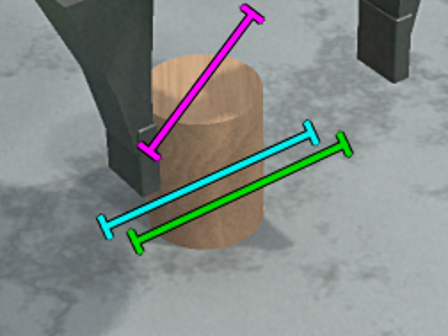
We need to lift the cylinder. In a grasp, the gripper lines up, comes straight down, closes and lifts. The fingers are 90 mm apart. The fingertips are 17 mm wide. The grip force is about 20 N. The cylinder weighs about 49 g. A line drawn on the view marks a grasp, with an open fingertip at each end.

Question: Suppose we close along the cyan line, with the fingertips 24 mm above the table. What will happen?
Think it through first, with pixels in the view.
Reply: Open fingertips: (105, 227) and (311, 132)
Way in: clear.
The fingers overlap it by 32 mm from their tips.
Width at the pads: 42 mm
Once gripped, the pads press on it head-on.
Weight: about 49 g
Center of mass: (203, 151), 10 mm horizontally from the middle of where it's gripped
The pads can hold that.
Answer: It's held firmly, and lifts cleanly.
